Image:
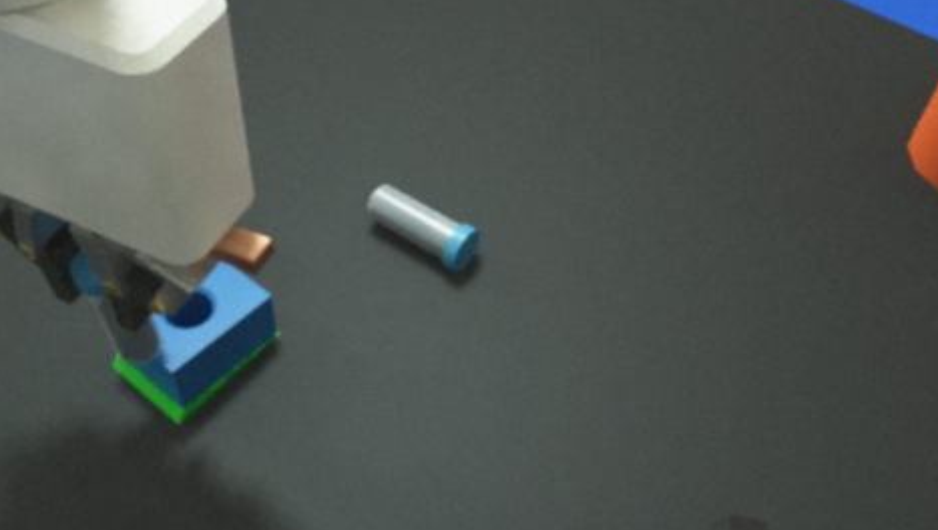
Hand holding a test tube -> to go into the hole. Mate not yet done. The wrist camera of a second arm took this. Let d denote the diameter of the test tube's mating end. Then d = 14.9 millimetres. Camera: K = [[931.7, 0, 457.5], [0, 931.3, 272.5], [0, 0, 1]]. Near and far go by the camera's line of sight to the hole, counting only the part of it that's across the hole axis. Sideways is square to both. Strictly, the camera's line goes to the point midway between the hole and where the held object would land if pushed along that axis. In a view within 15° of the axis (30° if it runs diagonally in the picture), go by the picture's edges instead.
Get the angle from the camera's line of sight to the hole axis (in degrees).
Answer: 39.6

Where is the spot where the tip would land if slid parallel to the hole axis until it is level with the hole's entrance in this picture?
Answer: [144, 356]

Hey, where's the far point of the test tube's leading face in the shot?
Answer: [137, 333]

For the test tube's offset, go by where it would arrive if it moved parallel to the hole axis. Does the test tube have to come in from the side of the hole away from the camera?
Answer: No

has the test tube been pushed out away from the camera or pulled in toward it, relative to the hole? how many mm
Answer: pulled in toward the camera, 16 mm

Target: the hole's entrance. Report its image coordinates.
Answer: [188, 307]

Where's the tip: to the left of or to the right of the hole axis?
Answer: Left

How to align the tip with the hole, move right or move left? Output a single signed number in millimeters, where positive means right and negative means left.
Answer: 18

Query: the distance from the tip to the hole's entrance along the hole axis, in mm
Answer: 5

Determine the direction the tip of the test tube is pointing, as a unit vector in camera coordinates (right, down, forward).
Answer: [0.01, 0.64, 0.77]

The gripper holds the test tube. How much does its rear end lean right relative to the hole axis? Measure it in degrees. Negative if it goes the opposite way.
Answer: -3.8

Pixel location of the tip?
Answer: [141, 348]
